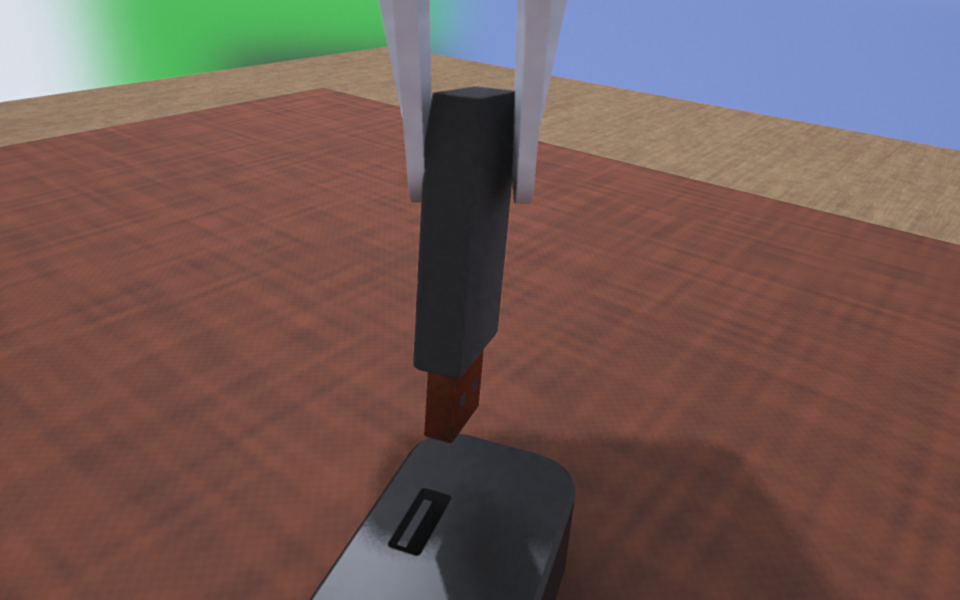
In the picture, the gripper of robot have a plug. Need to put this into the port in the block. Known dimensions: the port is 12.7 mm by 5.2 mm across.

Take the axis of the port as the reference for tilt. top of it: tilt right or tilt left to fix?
left
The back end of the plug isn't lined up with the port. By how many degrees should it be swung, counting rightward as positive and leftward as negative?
-3°
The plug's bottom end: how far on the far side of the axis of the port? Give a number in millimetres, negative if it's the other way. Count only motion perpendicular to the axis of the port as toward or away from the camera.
8.6
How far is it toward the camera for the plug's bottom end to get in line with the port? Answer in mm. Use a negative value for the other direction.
8.6
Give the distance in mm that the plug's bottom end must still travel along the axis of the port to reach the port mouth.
11.8 mm
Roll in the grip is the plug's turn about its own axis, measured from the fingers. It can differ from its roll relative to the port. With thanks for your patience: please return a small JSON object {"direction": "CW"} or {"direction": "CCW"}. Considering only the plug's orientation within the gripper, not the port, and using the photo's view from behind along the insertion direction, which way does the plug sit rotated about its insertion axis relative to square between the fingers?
{"direction": "CW"}
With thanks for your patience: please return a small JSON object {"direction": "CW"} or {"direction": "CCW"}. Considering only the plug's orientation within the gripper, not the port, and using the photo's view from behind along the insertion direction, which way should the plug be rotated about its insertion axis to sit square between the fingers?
{"direction": "CCW"}
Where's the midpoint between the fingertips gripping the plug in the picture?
(471, 195)
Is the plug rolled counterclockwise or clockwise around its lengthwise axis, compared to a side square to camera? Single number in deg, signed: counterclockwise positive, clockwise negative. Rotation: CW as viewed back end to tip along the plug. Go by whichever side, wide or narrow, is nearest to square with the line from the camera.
-19
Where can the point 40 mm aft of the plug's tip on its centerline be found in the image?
(472, 159)
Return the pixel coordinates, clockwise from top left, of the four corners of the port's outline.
(422, 487), (452, 496), (419, 557), (385, 546)
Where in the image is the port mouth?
(420, 520)
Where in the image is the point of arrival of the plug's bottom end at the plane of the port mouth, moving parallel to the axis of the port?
(451, 479)
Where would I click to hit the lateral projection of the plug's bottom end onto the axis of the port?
(420, 459)
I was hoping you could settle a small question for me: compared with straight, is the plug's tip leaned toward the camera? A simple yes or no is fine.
Yes
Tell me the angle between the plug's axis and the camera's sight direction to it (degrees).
58 deg
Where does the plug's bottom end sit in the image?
(452, 421)
